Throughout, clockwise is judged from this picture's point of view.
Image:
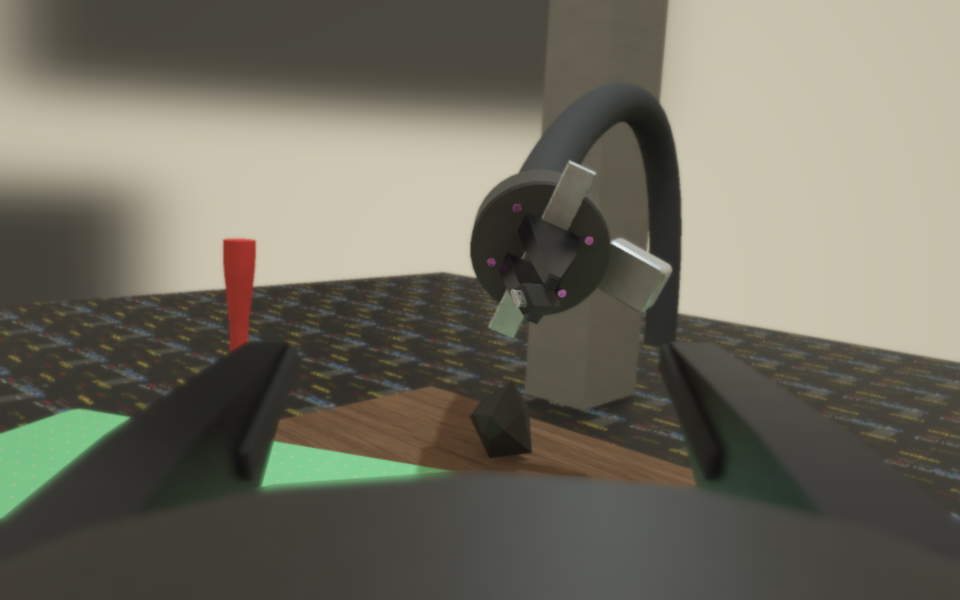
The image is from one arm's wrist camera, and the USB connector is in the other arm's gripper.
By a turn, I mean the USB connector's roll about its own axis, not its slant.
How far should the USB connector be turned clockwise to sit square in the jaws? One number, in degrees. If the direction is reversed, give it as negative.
-32
